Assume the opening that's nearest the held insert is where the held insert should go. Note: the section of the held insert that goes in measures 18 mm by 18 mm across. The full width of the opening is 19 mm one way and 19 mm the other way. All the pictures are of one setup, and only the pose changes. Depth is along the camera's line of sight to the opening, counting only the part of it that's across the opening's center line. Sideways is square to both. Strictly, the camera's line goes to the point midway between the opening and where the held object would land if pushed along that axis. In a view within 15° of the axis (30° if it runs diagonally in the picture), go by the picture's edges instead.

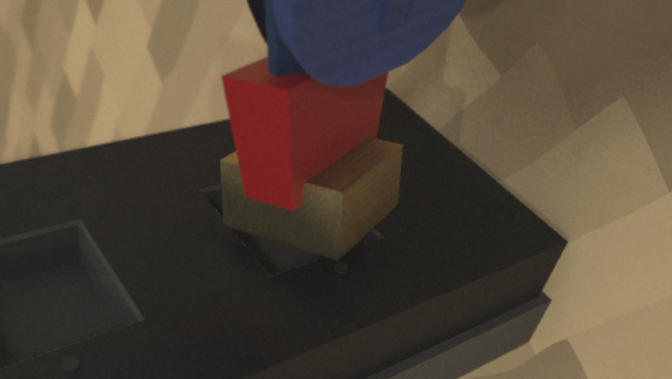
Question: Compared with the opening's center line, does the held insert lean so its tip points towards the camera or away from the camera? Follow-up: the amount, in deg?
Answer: 10.9 degrees towards

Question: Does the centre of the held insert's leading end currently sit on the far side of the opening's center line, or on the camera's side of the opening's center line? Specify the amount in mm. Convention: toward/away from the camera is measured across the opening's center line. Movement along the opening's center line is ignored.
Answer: 4.0 mm to the camera's side

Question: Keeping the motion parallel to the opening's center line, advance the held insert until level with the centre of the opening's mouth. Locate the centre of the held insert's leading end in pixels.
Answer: (309, 235)

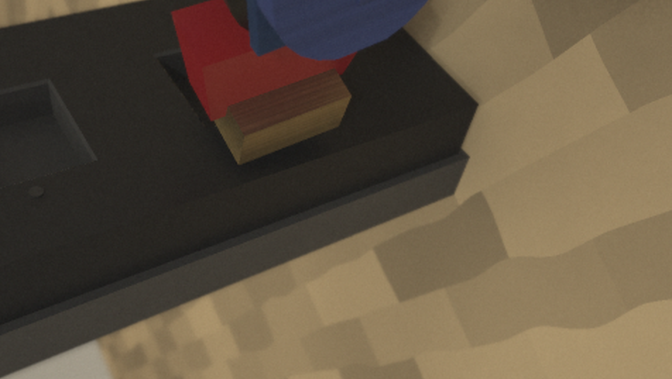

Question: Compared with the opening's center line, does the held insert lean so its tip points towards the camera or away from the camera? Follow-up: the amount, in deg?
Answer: 16.7 degrees away

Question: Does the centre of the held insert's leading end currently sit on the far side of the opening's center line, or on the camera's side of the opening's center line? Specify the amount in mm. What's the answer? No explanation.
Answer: 10.5 mm to the camera's side

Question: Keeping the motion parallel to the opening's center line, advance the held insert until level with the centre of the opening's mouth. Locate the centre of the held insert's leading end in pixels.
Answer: (260, 121)

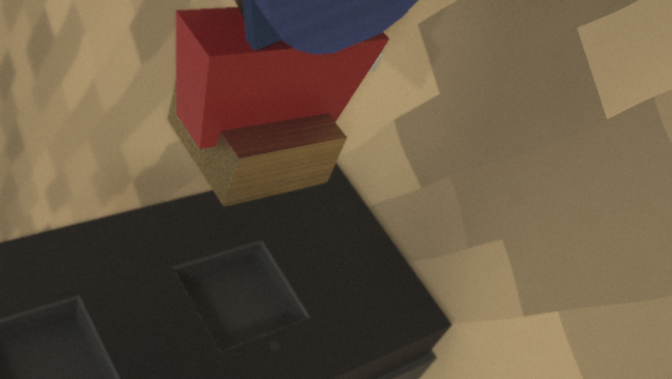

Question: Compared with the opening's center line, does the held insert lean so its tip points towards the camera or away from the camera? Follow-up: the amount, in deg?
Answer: 3.5 degrees towards

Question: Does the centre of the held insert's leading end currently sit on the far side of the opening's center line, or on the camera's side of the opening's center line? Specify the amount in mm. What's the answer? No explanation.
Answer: 2.7 mm to the camera's side

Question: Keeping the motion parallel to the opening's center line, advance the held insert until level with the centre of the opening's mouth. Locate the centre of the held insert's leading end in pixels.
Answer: (202, 291)

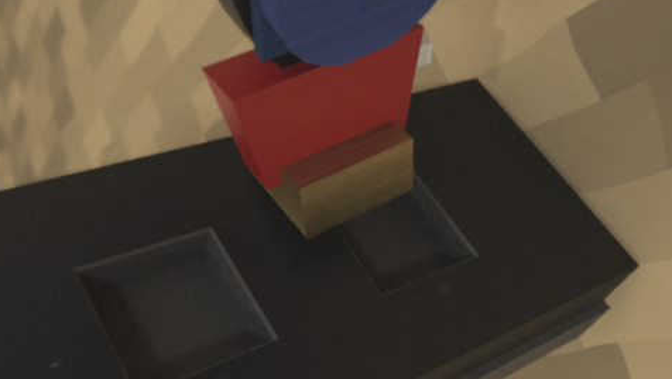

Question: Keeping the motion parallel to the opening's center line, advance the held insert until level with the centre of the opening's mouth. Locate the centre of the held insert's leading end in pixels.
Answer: (321, 201)

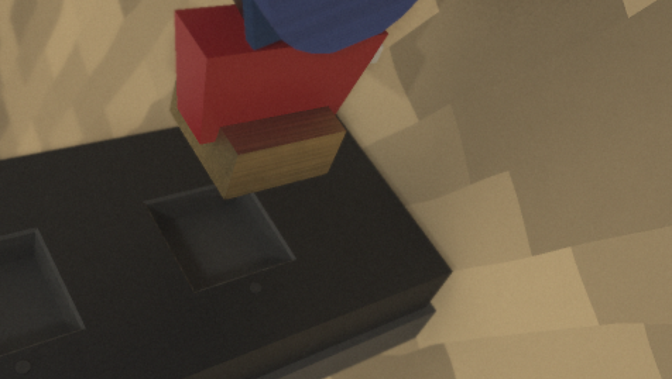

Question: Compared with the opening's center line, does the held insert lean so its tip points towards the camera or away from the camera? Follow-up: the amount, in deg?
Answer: 0.0 degrees

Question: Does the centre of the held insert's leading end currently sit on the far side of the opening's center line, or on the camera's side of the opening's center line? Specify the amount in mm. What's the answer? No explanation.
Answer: 0.0 mm

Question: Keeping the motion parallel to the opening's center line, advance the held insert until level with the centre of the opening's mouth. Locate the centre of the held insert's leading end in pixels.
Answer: (220, 230)

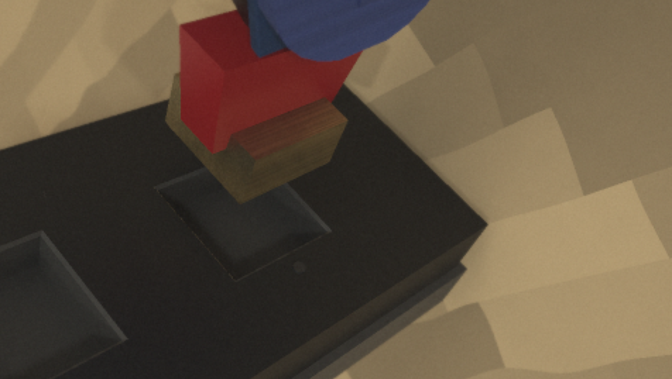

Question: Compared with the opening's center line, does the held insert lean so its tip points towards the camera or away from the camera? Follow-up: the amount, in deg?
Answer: 1.7 degrees away

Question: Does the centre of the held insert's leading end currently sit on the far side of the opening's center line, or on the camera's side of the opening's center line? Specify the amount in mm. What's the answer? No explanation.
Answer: 6.4 mm to the far side

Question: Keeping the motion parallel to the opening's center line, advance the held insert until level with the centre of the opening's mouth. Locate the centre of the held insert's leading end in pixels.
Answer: (237, 175)

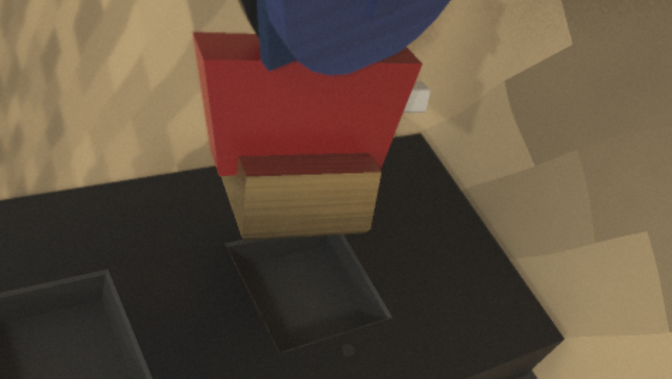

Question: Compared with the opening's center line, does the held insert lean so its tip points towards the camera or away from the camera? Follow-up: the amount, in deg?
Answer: 13.1 degrees towards

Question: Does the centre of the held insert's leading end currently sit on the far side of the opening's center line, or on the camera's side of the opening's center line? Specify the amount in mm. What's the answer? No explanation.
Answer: 3.0 mm to the far side

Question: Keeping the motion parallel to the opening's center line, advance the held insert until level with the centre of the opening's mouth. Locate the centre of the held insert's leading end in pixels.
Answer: (272, 247)

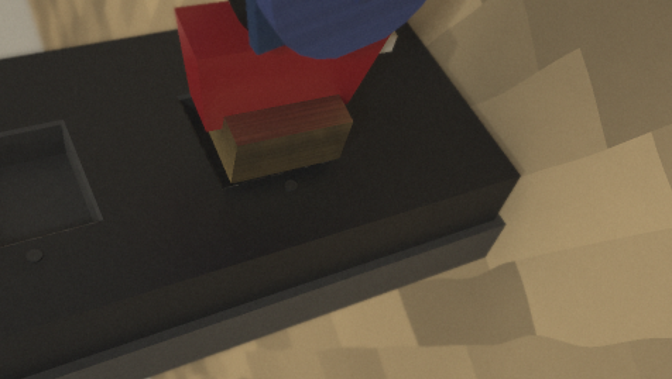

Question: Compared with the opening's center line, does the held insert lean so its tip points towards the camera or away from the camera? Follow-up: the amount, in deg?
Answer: 4.3 degrees away

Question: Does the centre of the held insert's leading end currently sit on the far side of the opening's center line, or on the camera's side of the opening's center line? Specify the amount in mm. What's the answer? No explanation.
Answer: 1.8 mm to the camera's side

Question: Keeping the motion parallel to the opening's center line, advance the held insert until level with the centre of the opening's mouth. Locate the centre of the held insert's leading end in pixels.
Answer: (263, 136)
